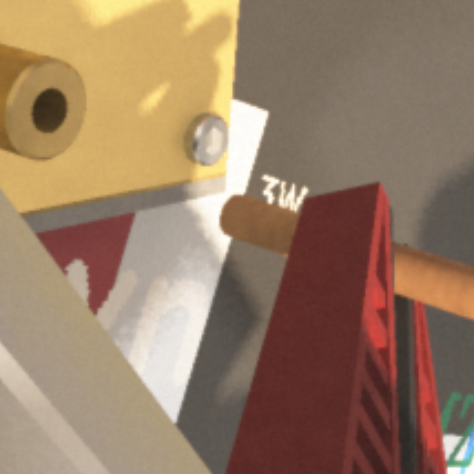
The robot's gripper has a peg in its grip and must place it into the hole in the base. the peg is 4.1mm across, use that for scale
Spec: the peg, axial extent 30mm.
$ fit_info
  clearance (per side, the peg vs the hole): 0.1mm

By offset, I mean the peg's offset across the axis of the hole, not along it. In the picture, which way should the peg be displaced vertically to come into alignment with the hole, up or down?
Up
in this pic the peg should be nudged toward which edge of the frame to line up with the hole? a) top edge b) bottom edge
a
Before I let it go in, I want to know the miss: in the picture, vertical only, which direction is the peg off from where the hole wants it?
Down
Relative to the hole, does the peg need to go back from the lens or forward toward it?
Forward toward the lens, 9.3 mm.
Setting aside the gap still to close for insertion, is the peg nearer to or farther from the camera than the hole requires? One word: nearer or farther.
farther
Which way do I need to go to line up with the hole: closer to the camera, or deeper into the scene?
Closer to the camera.
